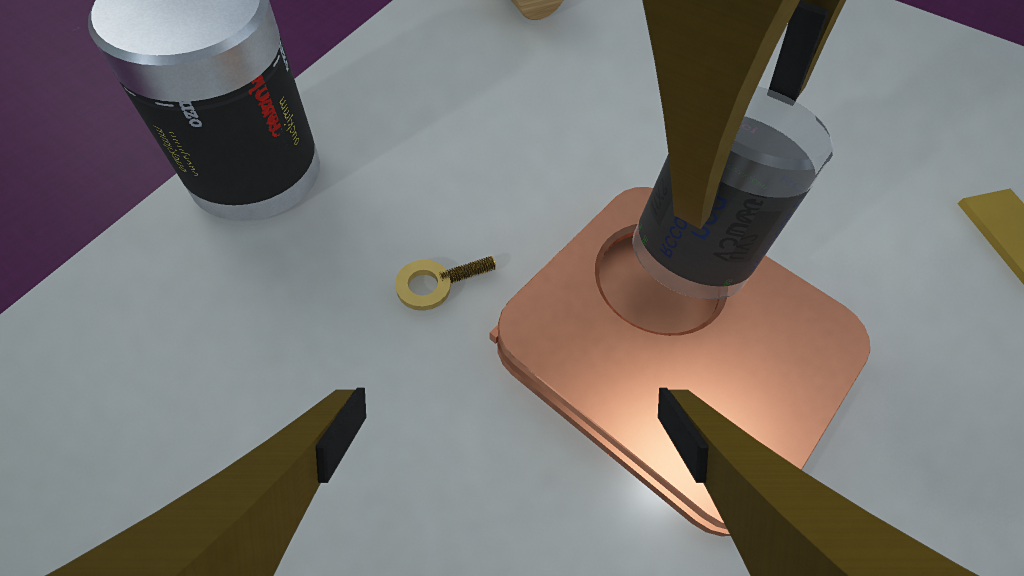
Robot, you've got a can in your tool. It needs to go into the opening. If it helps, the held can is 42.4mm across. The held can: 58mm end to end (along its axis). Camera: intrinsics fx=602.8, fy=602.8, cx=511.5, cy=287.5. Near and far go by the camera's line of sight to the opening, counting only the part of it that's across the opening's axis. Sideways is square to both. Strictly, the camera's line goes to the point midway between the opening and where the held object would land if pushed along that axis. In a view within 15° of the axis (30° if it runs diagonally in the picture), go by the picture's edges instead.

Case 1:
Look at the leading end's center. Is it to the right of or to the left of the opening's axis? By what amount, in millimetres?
5.6 mm right
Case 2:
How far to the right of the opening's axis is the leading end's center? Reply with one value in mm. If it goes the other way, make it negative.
5.6
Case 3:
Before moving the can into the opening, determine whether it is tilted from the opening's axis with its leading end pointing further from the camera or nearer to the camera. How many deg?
13° nearer
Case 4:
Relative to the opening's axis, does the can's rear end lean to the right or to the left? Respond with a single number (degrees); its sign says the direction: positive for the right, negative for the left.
1
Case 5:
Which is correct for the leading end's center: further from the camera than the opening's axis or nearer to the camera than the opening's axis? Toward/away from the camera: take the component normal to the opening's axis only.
further
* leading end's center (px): (687, 257)
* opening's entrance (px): (661, 275)
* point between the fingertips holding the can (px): (740, 152)
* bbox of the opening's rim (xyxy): [600, 226, 722, 330]
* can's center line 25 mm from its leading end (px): (717, 204)
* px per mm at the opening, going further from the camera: 2.2
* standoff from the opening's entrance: 11.0 mm
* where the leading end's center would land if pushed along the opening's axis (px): (679, 274)
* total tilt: 13°
